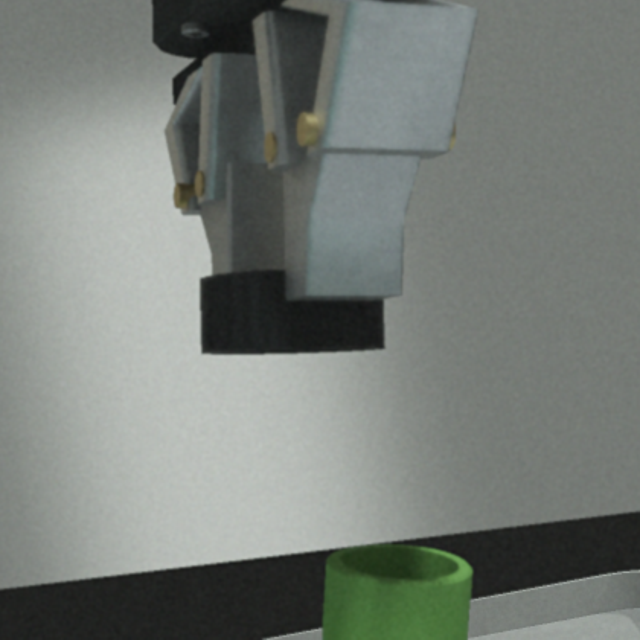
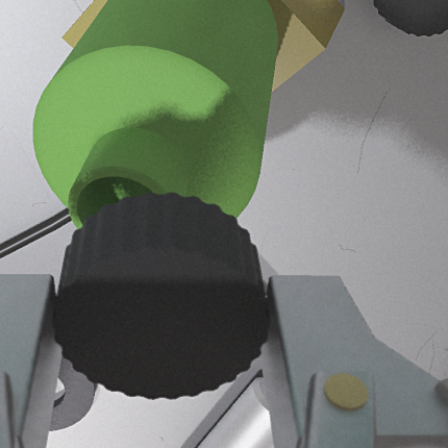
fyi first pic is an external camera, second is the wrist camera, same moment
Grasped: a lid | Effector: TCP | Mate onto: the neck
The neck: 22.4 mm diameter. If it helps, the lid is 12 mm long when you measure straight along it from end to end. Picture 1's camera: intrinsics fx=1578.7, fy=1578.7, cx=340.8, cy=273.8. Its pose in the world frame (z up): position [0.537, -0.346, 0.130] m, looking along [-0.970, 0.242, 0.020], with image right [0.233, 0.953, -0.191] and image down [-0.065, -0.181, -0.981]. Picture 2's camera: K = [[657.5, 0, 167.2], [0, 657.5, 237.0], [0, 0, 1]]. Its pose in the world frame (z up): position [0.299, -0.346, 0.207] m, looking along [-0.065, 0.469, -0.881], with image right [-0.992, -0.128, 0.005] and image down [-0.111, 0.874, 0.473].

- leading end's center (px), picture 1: (293, 351)
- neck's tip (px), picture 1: (399, 562)
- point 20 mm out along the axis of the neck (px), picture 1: (408, 434)
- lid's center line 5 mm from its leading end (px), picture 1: (292, 319)
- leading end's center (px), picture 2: (161, 273)
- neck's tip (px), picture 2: (121, 214)
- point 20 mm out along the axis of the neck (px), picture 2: (94, 282)
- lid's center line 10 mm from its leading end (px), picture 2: (161, 321)
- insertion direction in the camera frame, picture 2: [0.18, -0.63, 0.76]
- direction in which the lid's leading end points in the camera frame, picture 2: [0.00, -0.62, 0.79]
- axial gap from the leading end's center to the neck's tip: 30.5 mm
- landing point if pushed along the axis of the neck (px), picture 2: (193, 161)
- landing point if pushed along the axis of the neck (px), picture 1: (282, 541)
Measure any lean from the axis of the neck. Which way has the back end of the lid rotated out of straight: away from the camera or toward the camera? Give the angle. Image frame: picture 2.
Toward the camera, 4°
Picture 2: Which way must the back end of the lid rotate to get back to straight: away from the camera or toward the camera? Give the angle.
Away from the camera, 4°
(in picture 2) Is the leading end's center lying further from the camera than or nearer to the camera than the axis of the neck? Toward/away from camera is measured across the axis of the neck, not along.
nearer
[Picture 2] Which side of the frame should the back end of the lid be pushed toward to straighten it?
Left
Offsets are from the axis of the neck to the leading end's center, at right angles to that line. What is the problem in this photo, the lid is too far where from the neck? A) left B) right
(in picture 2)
B
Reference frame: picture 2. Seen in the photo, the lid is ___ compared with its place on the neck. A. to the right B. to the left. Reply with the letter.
A
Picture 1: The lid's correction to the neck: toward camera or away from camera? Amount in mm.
Toward camera, 8.0 mm.
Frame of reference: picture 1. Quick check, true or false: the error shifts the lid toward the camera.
False
